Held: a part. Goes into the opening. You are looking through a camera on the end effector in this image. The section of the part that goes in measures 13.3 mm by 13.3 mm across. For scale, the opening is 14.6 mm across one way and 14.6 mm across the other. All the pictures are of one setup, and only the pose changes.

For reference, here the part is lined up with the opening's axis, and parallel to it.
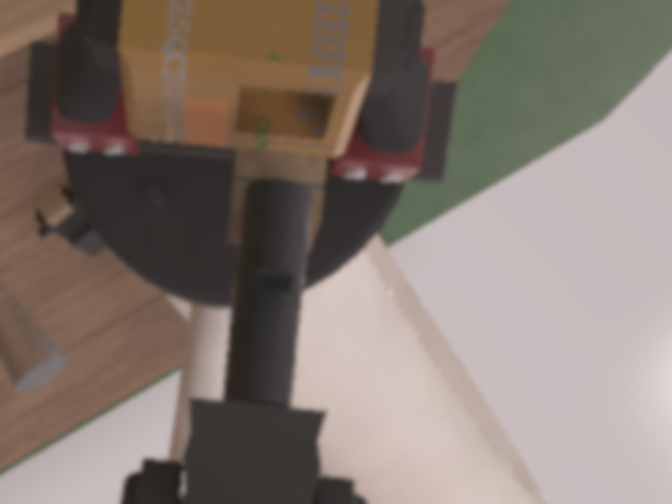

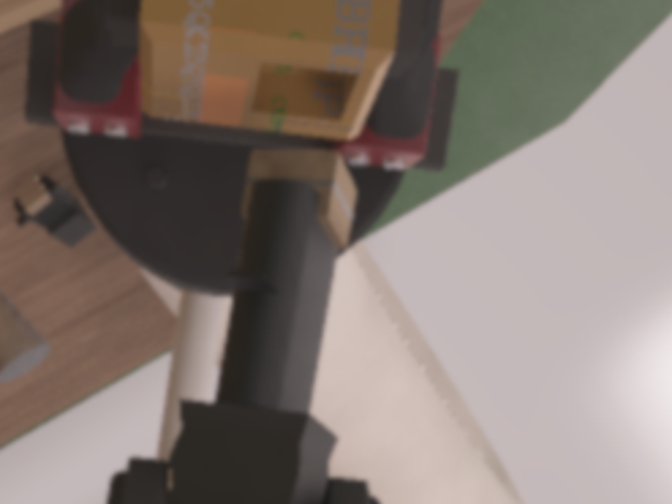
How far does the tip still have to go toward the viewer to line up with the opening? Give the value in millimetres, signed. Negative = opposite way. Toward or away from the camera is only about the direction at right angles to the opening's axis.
-1.0
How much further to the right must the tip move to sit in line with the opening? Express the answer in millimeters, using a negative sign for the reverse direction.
-1.6
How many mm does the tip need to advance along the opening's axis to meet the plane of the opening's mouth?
12.0 mm

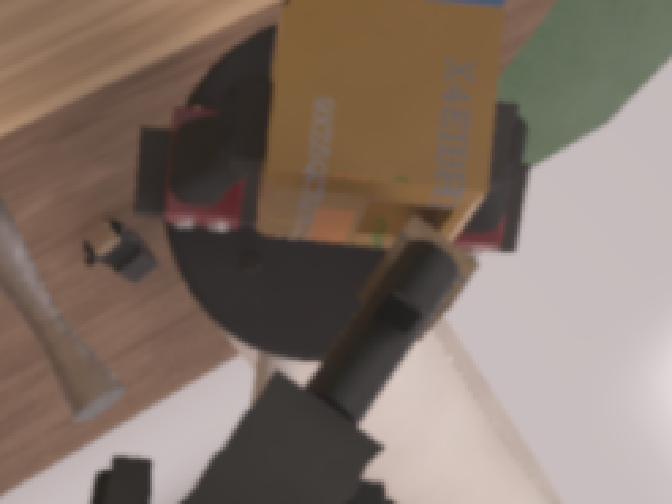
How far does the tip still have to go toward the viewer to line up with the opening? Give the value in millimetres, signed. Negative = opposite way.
-7.7
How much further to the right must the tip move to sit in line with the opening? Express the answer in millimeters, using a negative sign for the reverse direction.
-5.3
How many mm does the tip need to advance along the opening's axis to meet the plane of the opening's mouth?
9.4 mm
